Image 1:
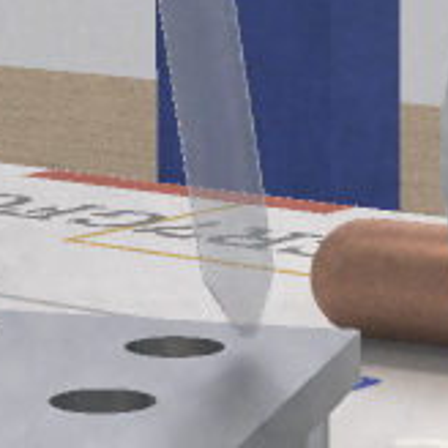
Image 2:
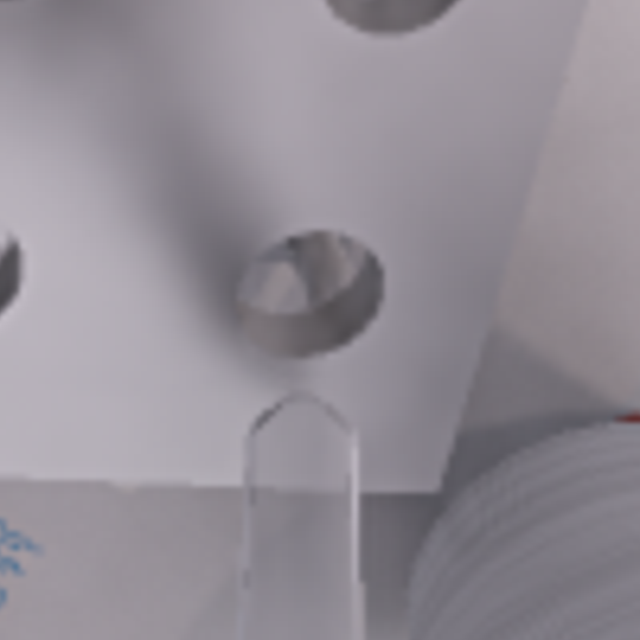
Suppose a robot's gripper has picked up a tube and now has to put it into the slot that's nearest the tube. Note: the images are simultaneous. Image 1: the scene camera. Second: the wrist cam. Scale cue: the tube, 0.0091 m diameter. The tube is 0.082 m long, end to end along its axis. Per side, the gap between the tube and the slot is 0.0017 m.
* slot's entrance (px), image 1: (175, 346)
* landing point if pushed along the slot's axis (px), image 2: (296, 385)
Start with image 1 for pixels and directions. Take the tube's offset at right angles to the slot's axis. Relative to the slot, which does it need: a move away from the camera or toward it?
away
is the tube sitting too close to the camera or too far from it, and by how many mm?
too close to the camera, 1.6 mm
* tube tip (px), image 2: (302, 399)
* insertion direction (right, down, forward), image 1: [0.01, 1.00, 0.02]
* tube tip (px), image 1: (247, 333)
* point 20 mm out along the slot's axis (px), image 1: (173, 187)
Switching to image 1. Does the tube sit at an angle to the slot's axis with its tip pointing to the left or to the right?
right
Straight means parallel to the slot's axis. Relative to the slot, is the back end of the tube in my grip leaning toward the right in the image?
No
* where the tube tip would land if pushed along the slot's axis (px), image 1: (247, 349)
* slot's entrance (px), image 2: (311, 295)
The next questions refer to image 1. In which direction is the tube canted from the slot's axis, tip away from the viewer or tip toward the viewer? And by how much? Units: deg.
12.5 degrees away
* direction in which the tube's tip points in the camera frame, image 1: [0.16, 0.96, 0.22]
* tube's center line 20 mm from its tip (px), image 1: (224, 184)
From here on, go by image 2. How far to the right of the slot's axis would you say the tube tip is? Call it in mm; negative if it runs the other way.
-3.9
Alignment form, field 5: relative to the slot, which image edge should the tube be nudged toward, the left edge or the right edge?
Right edge
